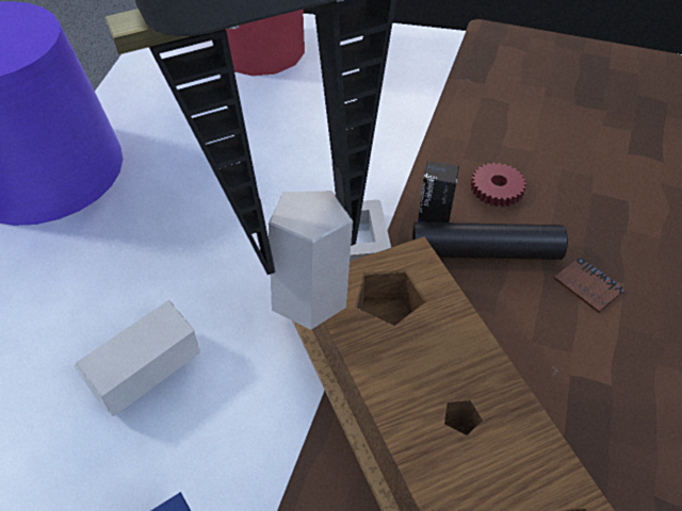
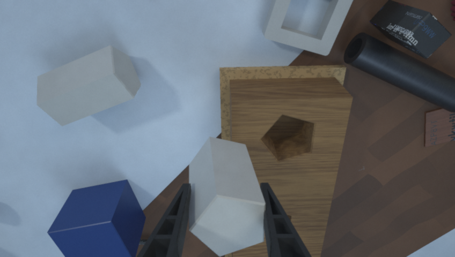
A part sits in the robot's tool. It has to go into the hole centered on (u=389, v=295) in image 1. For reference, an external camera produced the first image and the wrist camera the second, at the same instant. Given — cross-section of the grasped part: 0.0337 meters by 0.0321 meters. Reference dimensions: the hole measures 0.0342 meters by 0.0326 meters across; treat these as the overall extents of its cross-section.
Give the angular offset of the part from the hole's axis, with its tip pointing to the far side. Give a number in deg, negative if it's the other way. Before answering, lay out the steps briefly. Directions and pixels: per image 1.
If it were straight, the part would be seen about 36° from end-on
It's seen about 42° from end-on
Its back end leans 42 - 36 = 6° to the far side, so its tip points to the near side
Final answer: -6
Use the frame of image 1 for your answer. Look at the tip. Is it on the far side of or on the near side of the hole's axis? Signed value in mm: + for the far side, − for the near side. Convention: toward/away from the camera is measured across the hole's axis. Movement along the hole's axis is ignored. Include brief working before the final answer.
Image 1: tip at (308, 301), hole at (389, 295)
Image 2: tip at (220, 161), hole at (289, 139)
Let g be the gap along the axis, d the offset away from image 1's camera, and s the offset to the right in image 1
s ≈ -38.8 mm
In image 1 it looks -6.6 mm out along the axis: 0.6 g + 0.8 d + 0.08 s = -6.6
In image 2 it looks -1.0 mm out along the axis: 0.56 g - 0.56 d + 0.6 s = -1.0
Solving: g = 20.2 mm, d = -19.5 mm
Final answer: -19.5
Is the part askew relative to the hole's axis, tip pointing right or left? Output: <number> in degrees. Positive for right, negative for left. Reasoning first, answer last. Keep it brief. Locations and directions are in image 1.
Tip at (308, 301)
50 mm back along its center line: (309, 218)
If it were straight, that would be at (304, 227)
The difference has a component of 4.8 px right
At about 2.47 px/mm, that's 4.8 / 2.47 = 1.9 mm
Its back end leans asin(1.9 / 50) = 2° that way, so its tip points left
Final answer: -2
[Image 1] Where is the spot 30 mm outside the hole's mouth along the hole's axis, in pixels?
(393, 256)
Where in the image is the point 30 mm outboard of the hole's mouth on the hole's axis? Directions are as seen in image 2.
(300, 168)
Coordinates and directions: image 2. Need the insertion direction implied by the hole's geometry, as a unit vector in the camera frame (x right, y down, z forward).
[-0.03, -0.50, 0.86]
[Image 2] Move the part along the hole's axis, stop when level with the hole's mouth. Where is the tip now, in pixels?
(220, 142)
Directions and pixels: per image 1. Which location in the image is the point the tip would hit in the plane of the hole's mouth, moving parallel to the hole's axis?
(309, 325)
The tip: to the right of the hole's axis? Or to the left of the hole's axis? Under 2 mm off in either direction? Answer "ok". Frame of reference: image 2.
left
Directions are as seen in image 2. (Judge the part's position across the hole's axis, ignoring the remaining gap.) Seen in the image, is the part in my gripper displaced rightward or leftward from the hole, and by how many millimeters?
Leftward, 42.9 mm
